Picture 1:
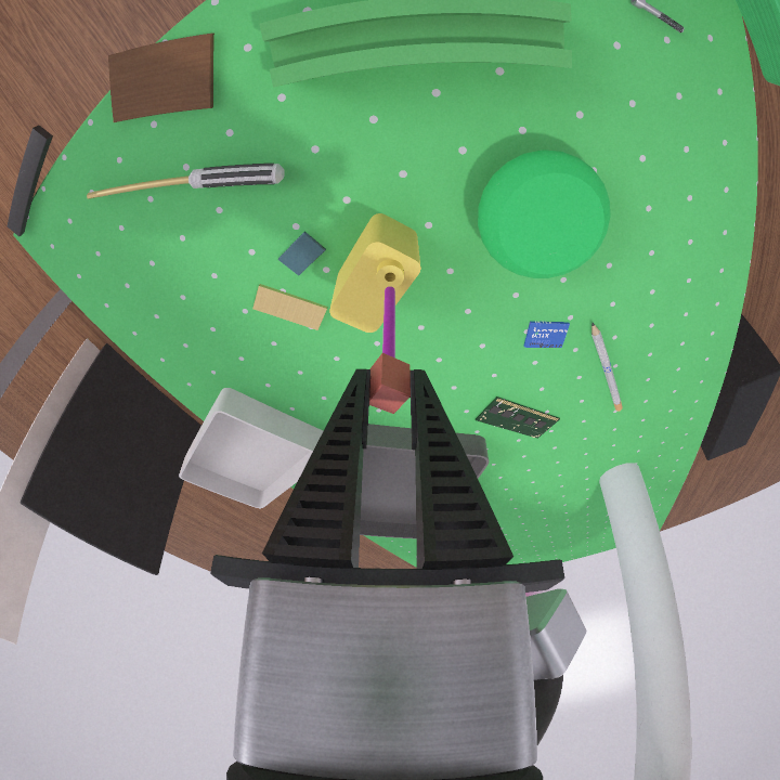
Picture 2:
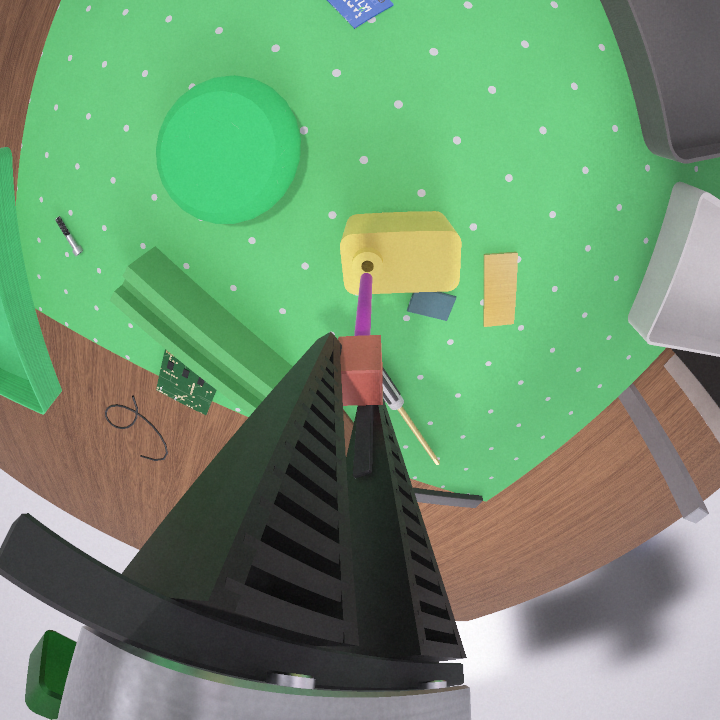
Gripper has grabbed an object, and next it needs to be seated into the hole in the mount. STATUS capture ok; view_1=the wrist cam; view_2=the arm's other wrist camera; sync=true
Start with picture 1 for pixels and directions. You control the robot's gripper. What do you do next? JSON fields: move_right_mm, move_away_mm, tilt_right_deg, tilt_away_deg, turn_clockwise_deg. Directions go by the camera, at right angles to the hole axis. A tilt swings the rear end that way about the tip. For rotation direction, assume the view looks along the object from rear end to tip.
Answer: {"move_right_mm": 0.0, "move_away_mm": 0.2, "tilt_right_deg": 0, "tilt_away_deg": 0, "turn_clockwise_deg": 0}
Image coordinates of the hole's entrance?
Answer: [390, 277]
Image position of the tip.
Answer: [389, 290]
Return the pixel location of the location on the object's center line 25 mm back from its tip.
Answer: [389, 322]
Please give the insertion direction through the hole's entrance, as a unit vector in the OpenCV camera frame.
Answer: [0.01, -0.75, 0.66]
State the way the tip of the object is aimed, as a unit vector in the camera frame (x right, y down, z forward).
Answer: [0.01, -0.75, 0.66]
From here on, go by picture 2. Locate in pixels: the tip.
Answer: [366, 278]
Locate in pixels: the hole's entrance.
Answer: [367, 266]
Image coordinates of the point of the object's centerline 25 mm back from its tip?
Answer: [364, 307]
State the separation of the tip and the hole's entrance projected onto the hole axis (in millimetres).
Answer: 13.0
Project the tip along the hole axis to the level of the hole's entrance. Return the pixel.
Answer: [367, 266]
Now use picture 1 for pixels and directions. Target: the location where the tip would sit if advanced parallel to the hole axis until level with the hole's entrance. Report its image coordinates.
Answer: [390, 276]
